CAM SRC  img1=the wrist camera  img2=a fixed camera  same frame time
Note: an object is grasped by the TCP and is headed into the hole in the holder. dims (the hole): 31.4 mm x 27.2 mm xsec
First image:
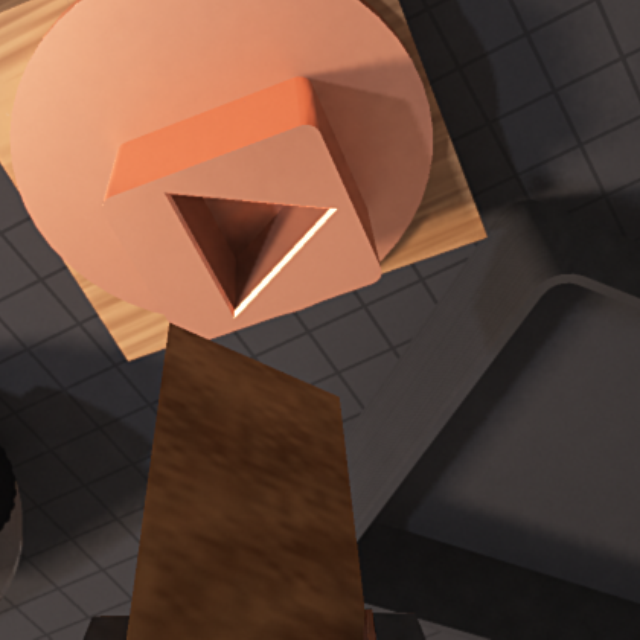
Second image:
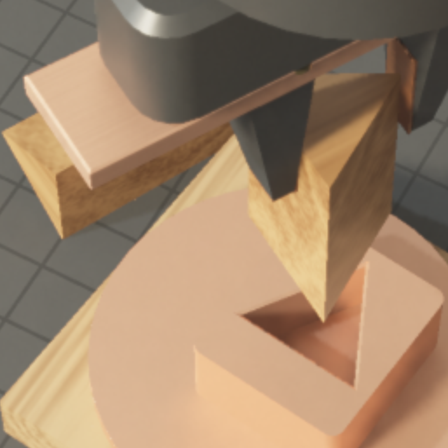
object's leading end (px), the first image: [228, 397]
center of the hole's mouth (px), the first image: [245, 241]
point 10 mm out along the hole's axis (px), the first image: [245, 274]
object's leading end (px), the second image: [321, 249]
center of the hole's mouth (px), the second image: [320, 321]
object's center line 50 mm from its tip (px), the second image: [326, 119]
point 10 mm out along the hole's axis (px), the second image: [321, 299]
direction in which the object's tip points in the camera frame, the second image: [-0.06, 0.52, 0.85]
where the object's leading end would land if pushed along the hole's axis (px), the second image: [316, 333]
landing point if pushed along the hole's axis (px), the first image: [232, 251]
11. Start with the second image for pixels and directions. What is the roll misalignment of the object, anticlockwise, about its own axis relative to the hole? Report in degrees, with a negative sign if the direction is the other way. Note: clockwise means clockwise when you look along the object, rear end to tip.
-23
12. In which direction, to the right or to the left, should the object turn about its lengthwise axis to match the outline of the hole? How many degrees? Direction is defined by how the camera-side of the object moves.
right, 23°
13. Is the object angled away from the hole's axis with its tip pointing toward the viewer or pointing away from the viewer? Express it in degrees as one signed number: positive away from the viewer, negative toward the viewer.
0
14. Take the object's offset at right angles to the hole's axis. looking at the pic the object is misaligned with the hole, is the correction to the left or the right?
to the right
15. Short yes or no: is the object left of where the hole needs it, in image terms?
Yes
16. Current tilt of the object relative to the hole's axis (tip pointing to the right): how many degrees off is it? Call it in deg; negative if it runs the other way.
+1
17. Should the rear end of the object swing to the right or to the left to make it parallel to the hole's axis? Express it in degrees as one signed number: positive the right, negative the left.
+1
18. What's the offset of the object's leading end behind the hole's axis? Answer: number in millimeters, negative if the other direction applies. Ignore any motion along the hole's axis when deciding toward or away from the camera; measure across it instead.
-3.3
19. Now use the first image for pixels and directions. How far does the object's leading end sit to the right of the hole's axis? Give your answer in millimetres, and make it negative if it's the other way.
-2.5
